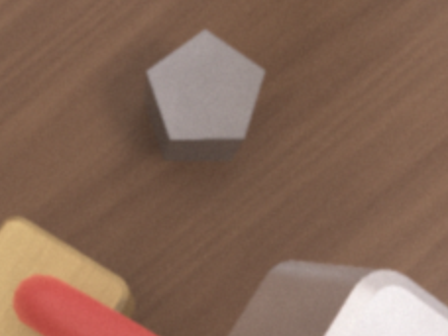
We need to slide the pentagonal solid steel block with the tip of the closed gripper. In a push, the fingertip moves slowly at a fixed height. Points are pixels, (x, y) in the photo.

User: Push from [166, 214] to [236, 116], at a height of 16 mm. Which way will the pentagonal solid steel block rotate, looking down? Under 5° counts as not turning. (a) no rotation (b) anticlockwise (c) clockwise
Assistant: b
